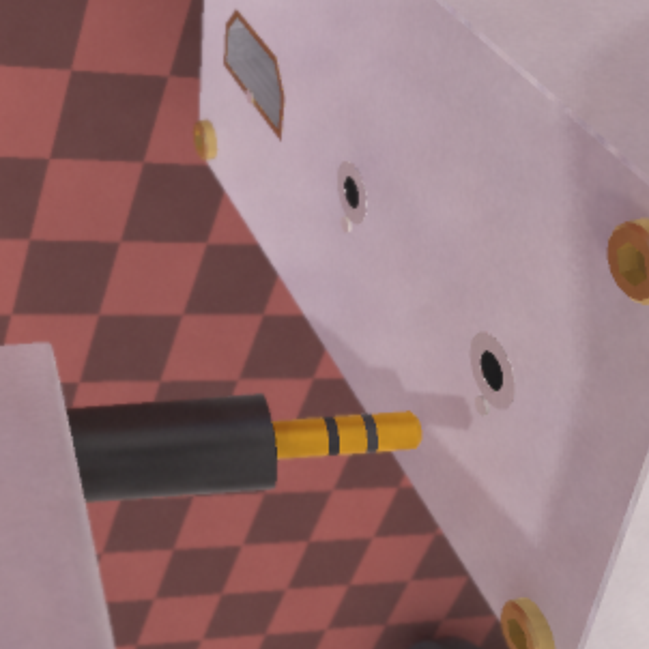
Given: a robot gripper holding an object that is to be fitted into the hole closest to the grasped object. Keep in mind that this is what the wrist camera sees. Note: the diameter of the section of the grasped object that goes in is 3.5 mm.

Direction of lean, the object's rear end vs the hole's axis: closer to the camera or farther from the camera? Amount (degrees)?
8° farther

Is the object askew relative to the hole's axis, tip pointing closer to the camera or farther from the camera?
Closer

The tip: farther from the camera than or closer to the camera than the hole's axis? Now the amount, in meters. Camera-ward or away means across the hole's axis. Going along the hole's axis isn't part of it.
0.0031 m closer

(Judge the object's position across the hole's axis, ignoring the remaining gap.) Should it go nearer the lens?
No

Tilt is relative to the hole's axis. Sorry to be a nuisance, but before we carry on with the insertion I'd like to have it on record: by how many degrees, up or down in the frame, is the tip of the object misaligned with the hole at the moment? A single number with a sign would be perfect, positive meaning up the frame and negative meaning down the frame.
-8°

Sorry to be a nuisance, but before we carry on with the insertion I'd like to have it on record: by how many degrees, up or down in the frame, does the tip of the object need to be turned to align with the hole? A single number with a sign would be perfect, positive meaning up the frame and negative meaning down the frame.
+8°
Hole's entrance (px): (492, 370)
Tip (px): (418, 429)
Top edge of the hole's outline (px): (485, 350)
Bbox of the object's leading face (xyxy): [413, 416, 422, 442]
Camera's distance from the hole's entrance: 12.8 cm
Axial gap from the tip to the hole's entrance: 0.0105 m
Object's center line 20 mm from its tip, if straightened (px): (214, 474)
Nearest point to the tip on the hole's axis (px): (392, 391)
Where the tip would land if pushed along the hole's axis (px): (520, 407)
